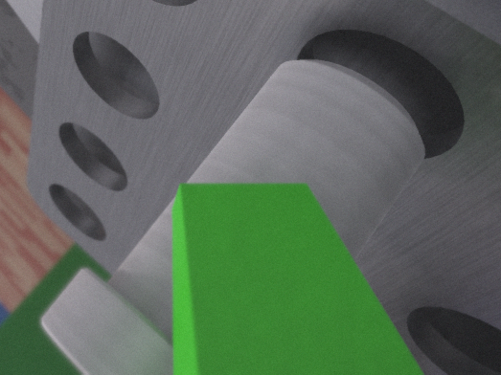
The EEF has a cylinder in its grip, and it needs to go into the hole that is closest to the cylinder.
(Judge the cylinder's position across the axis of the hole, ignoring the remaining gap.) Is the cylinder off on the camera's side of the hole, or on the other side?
the other side

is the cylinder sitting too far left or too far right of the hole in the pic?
too far left

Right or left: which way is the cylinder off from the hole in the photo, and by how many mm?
Left, 1.6 mm

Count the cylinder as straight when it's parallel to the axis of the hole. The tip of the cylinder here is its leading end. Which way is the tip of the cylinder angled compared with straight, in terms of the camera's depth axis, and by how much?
Toward the camera, 15°
